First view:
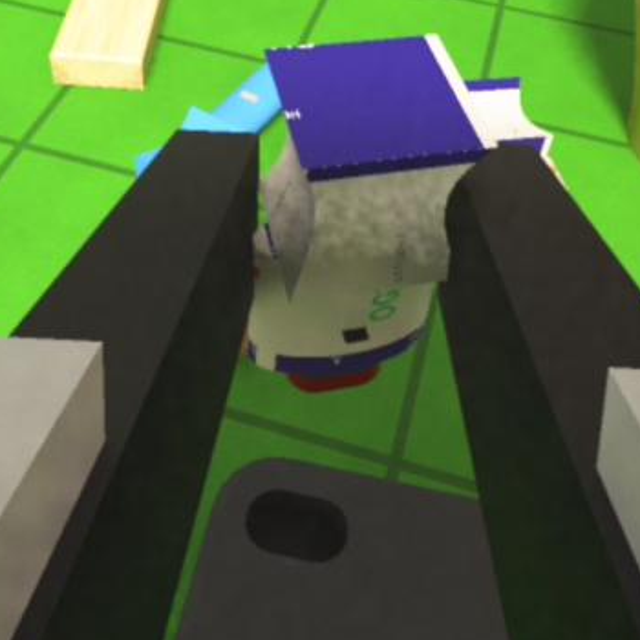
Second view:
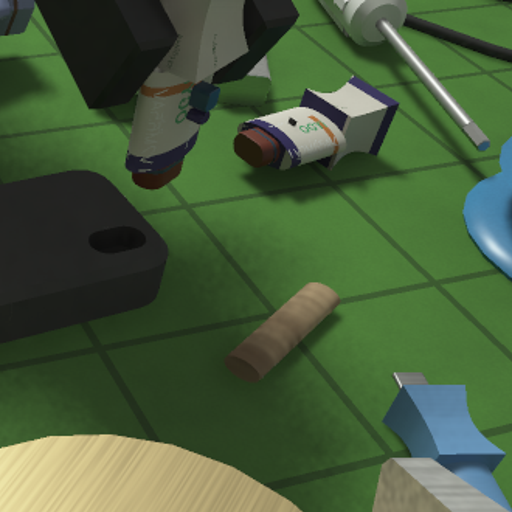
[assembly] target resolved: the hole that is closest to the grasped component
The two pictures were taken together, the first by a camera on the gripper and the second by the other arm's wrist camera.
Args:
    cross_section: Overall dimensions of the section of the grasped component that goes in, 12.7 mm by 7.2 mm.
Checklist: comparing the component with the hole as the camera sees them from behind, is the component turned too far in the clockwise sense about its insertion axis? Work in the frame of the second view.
No

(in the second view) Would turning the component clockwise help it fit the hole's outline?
Yes.

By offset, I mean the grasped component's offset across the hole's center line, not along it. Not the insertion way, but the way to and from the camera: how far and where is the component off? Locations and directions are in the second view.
9 mm too close to the camera

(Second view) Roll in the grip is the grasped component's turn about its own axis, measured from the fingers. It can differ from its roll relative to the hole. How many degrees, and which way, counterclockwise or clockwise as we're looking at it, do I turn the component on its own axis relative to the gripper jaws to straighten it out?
17 degrees clockwise

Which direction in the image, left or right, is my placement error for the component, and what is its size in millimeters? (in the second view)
Right, 5 mm

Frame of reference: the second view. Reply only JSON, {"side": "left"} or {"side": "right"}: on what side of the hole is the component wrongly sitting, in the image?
{"side": "right"}
